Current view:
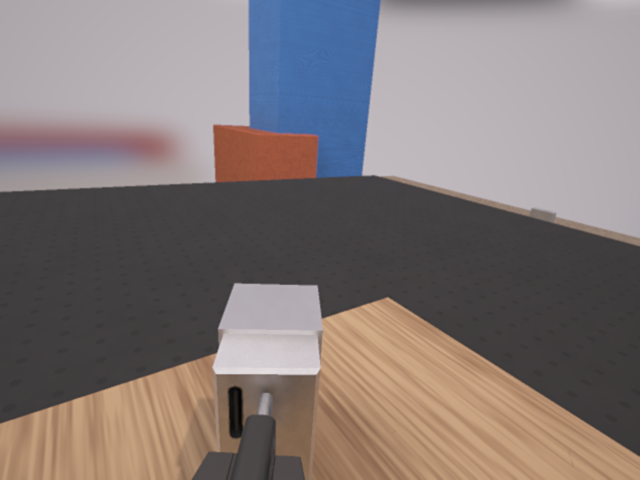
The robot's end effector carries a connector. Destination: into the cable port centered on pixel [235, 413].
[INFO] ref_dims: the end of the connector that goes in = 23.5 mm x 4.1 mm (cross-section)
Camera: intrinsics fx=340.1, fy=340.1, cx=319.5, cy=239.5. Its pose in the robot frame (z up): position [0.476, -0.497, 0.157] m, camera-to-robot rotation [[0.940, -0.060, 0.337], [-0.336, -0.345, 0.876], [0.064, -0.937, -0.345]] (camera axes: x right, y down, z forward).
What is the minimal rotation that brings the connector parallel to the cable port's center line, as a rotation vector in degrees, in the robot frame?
[-1, 0, 4]
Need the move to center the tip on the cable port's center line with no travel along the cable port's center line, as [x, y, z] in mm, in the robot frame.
[-10.5, 3.0, 0.0]
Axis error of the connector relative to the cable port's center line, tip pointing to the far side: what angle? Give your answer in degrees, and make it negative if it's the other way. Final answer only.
-1
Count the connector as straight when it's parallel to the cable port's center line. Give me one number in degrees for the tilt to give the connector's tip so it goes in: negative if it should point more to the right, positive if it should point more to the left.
+4°
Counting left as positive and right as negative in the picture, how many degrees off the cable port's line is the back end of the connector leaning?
4°
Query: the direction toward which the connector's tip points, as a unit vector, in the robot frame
[0.35, 0.94, 0.02]
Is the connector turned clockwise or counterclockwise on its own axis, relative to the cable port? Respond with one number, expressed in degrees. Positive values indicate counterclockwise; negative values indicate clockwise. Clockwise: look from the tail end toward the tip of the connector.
0
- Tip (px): [266, 418]
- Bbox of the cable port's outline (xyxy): [228, 386, 243, 438]
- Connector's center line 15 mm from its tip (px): [258, 459]
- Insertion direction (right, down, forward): [-0.06, -0.35, 0.94]
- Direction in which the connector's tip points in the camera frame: [0.01, -0.36, 0.93]
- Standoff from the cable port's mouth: 2.1 mm
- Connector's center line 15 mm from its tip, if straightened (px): [262, 458]
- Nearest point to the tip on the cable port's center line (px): [234, 418]
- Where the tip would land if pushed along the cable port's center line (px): [266, 413]
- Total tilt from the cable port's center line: 4°
